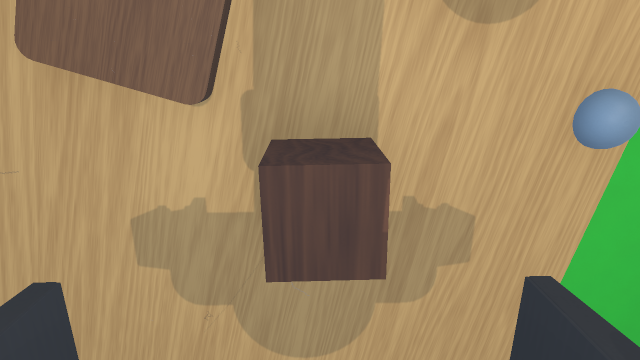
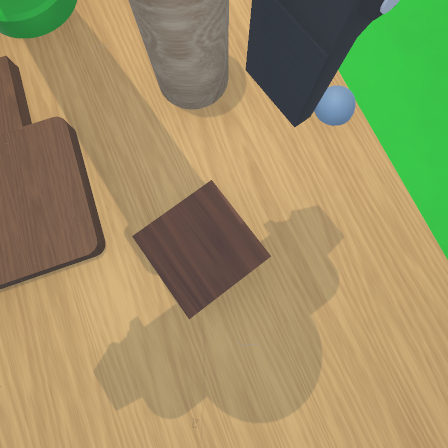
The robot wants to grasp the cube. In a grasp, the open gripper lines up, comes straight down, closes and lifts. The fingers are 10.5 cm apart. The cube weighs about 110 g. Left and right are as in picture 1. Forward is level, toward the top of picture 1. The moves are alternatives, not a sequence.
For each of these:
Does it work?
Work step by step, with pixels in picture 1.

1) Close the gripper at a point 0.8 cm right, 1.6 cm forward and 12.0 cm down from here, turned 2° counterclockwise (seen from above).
Open fingertips: (219, 149) and (419, 141)
Their height above the table: 1.9 cm
Way in: clear.
The fingers overlap it by 3.8 cm from their tips.
Width at the pads: 5.6 cm
Once gripped, the pads press on it head-on.
Weight: about 110 g
Center of mass: (323, 203), 2.6 cm horizontally from the middle of where it's gripped
The pads can hold that.
Answer: Yes.

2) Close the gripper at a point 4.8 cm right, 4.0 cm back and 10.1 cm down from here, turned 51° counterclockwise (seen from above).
Open fingertips: (332, 324) and (468, 184)
Their height above the table: 3.8 cm
Way in: clear.
The fingers overlap it by 2.0 cm from their tips.
They only catch its edge, so the first finger pushes it aside.
Answer: No.
